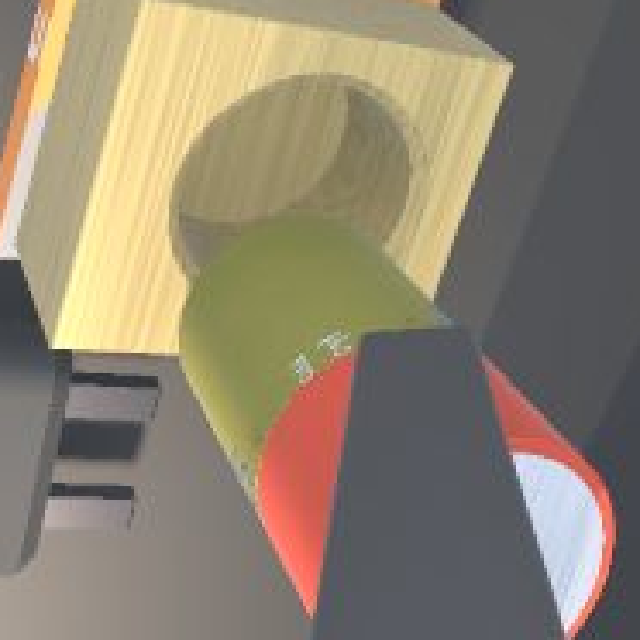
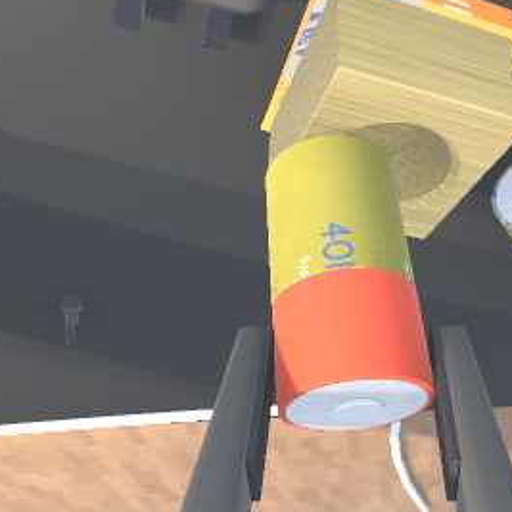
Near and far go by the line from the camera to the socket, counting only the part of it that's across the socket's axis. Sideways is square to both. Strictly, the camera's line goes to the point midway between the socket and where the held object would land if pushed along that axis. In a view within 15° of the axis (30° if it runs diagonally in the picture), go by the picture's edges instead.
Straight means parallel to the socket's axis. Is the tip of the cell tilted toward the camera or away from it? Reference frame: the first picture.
away

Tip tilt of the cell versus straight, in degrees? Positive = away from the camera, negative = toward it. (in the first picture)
+5°

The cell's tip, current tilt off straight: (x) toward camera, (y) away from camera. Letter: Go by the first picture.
y

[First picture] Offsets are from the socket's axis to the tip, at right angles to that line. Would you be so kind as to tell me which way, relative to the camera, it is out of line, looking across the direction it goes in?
Away from the camera

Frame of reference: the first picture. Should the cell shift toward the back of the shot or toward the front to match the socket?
Toward the front

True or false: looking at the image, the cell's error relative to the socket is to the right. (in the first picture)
False
